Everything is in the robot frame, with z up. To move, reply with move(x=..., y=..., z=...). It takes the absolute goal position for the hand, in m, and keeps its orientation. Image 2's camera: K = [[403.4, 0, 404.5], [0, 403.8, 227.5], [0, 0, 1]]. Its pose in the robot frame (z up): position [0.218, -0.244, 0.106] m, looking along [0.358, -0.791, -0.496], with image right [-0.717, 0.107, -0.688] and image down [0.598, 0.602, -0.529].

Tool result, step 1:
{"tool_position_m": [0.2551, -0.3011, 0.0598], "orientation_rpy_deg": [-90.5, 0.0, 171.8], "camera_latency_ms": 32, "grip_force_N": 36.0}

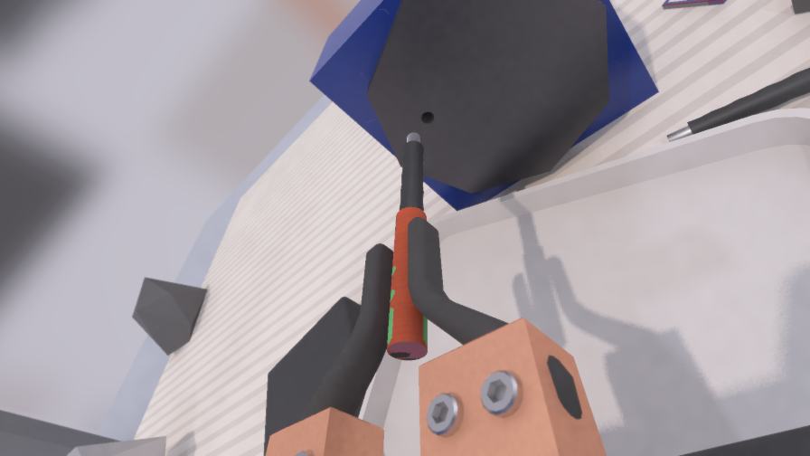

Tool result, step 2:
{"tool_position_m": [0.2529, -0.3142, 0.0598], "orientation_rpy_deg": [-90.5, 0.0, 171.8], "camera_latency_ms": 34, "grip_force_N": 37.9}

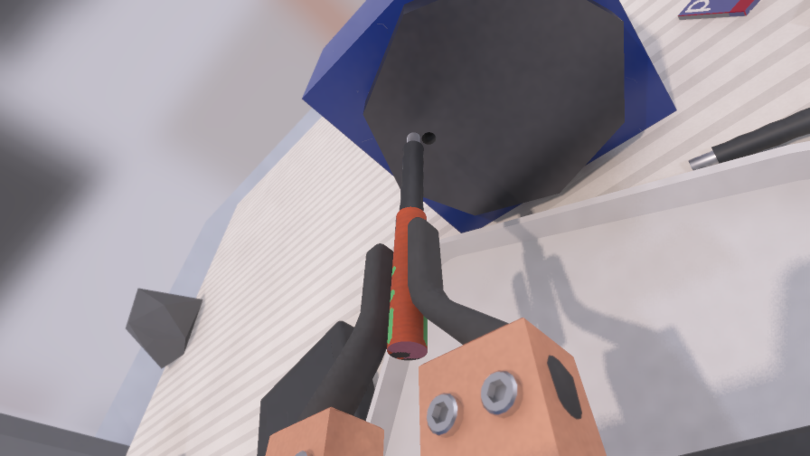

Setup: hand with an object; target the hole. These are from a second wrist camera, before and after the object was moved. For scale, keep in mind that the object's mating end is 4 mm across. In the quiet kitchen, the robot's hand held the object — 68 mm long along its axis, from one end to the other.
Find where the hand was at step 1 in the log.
[0.2551, -0.3011, 0.0598]
